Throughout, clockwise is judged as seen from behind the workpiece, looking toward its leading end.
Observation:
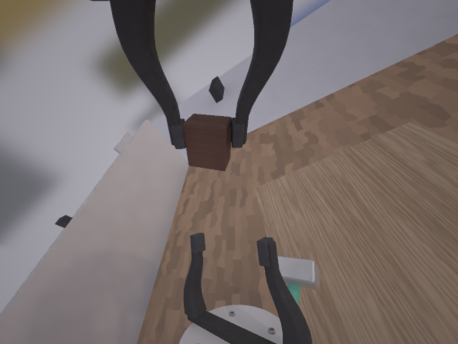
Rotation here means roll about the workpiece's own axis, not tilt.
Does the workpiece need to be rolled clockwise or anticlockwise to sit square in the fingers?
anticlockwise
